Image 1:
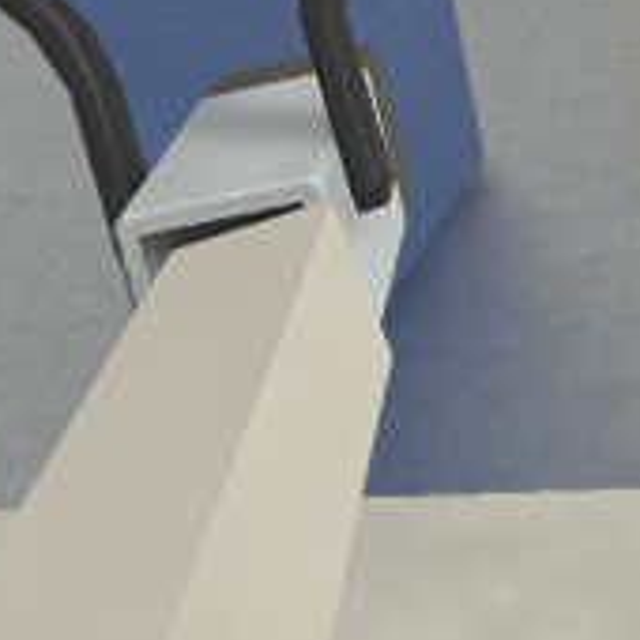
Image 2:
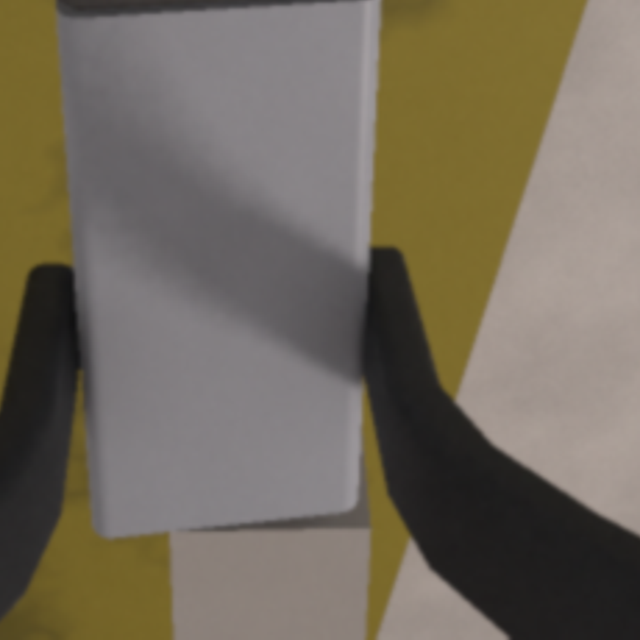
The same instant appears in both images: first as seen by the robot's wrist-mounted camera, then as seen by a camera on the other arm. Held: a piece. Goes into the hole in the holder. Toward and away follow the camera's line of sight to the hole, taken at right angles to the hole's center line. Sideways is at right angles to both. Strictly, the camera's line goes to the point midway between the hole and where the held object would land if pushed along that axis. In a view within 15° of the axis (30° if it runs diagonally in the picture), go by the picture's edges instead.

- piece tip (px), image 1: (281, 303)
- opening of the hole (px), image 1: (241, 299)
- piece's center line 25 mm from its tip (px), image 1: (236, 420)
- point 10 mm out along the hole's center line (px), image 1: (222, 340)
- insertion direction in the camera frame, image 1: [0.17, -0.26, 0.95]
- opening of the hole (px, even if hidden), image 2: (215, 425)
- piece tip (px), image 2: (269, 450)
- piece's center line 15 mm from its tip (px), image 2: (268, 583)
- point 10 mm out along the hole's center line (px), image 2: (217, 518)
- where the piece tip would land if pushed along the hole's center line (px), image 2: (269, 419)
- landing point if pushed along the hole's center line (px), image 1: (286, 291)
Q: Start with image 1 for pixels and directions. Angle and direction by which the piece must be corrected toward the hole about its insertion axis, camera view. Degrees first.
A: 6.2° clockwise
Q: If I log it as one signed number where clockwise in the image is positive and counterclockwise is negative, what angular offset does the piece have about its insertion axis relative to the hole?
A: -6.2°
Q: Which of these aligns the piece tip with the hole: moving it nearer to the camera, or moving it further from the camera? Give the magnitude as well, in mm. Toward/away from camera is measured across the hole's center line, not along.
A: further, 2.3 mm
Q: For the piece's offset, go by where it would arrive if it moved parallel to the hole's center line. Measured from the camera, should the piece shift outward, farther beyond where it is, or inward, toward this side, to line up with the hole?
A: Outward
